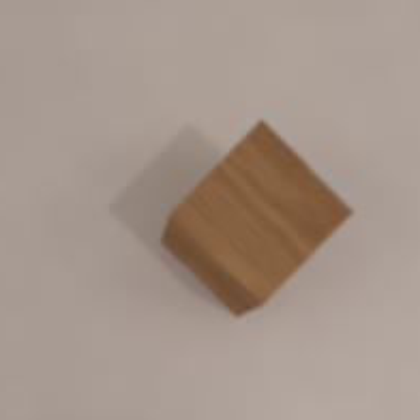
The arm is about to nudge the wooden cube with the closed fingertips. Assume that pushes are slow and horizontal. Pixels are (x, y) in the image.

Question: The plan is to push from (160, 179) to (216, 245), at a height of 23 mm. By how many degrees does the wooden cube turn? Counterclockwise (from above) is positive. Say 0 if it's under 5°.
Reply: 26
